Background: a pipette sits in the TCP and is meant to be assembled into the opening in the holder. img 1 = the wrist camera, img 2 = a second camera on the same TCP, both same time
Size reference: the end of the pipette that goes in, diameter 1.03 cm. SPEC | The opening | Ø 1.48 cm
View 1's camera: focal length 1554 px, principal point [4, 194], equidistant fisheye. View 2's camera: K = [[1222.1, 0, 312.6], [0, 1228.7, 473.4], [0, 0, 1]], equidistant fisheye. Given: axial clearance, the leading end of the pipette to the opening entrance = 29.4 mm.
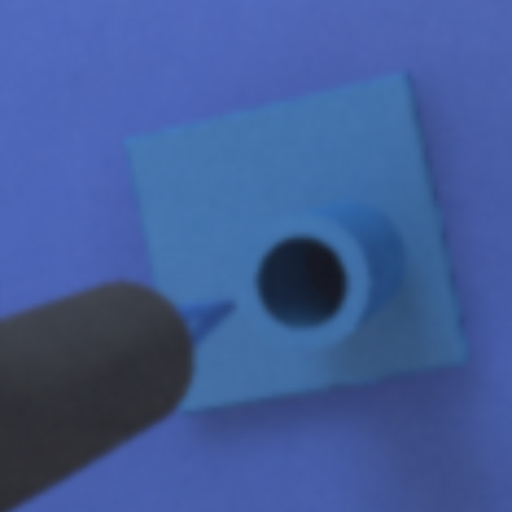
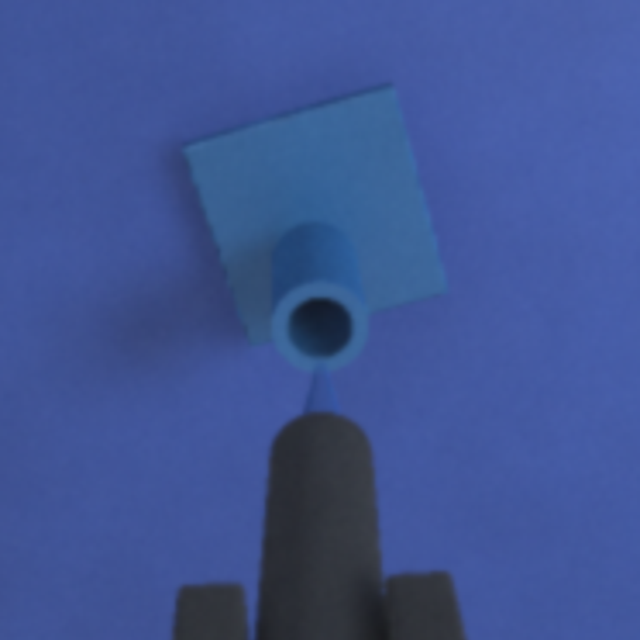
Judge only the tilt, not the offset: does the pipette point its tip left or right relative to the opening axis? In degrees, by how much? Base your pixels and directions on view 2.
right, 2°
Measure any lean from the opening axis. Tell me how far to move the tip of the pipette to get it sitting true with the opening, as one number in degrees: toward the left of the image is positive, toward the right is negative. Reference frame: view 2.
2°
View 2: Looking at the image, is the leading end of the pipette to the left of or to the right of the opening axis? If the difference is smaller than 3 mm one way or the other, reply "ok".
ok
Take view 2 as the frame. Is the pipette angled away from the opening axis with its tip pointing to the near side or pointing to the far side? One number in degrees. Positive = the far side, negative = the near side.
+3
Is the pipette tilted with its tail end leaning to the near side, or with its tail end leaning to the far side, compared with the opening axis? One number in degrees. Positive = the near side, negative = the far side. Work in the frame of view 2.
+3
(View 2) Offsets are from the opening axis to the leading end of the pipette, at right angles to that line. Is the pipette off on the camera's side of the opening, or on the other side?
the camera's side
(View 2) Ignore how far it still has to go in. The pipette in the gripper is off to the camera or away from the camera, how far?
To the camera, 4.4 mm.
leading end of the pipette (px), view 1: [228, 306]
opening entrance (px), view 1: [301, 282]
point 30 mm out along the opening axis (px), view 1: [257, 304]
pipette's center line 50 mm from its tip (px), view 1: [93, 370]
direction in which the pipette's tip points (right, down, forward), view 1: [0.43, -0.07, 0.90]
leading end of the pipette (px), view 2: [321, 366]
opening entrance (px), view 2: [320, 328]
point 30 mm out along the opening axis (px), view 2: [325, 387]
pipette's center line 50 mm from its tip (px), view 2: [321, 485]
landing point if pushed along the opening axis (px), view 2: [316, 309]
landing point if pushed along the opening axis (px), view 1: [274, 285]
